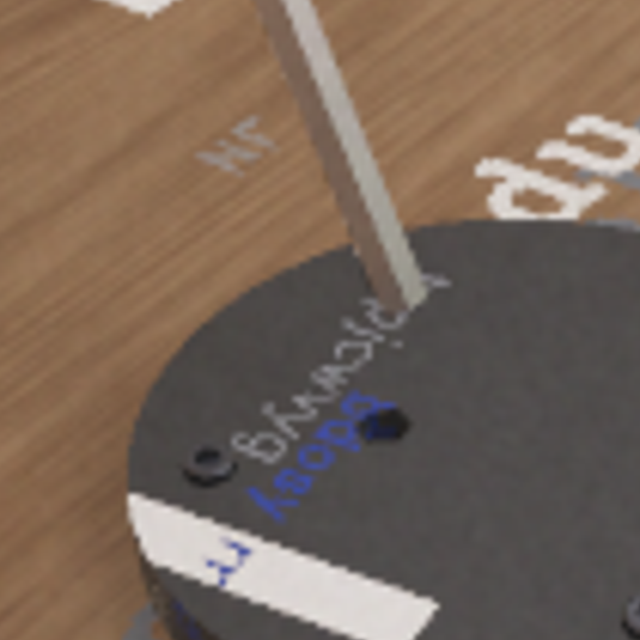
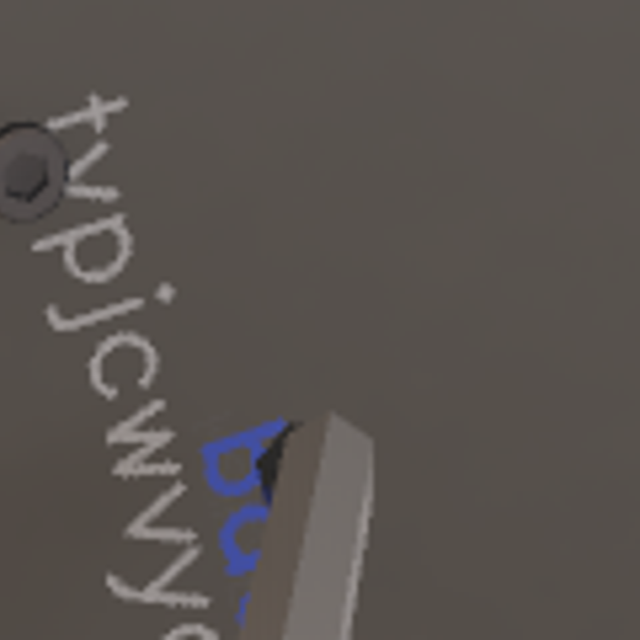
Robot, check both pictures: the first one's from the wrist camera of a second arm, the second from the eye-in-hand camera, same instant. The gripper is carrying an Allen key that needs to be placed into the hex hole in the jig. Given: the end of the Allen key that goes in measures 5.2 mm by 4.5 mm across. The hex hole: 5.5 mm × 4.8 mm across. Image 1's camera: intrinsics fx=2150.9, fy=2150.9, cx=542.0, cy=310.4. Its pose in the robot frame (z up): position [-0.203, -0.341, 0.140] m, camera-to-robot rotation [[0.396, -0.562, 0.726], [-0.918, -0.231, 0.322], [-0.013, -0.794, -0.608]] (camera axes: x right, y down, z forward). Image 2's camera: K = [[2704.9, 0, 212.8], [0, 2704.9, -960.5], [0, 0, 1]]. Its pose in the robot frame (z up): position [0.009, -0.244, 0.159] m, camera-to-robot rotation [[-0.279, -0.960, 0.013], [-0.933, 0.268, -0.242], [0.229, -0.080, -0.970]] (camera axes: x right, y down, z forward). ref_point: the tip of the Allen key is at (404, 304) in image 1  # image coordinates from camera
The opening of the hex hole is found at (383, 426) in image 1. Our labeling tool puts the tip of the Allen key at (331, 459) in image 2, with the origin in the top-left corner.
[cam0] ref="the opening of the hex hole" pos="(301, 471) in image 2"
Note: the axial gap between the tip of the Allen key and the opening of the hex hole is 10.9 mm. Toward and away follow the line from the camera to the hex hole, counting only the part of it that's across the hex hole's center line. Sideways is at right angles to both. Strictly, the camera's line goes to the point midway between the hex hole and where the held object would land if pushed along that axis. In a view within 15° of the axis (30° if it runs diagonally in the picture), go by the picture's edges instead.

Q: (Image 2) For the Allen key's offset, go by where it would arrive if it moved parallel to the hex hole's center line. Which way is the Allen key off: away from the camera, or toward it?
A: toward
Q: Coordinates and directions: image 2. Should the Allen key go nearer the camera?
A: No
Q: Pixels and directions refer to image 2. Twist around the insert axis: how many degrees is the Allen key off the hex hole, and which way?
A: 14°, clockwise
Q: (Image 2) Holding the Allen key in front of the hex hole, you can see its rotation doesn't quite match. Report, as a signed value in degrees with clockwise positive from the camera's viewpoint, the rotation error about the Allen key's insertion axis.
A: +14 degrees
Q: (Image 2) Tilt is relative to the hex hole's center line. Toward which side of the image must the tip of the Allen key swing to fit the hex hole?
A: Left
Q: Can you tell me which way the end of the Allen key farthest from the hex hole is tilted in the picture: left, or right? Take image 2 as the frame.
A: Left
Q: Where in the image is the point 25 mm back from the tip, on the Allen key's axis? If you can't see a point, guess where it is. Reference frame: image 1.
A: (306, 64)
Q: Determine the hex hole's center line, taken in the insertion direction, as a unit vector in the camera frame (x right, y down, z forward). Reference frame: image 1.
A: [0.01, 0.79, 0.61]
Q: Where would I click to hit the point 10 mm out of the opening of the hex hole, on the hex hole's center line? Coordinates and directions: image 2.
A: (351, 554)
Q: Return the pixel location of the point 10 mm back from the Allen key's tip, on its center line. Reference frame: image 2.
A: (310, 560)
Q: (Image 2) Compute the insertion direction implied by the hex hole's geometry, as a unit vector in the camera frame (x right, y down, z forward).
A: [-0.23, 0.08, 0.97]
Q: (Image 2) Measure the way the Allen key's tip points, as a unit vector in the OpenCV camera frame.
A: [0.14, 0.03, 0.99]
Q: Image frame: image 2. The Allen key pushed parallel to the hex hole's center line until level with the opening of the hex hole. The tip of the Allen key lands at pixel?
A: (278, 375)
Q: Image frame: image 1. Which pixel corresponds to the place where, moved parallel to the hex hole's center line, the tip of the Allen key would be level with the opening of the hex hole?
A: (410, 393)
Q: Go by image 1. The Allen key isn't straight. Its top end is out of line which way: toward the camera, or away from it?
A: away
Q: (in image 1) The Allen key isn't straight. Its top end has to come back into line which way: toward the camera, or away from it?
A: toward
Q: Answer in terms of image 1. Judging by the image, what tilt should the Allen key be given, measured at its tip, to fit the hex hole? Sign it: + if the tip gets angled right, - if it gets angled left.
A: -17°
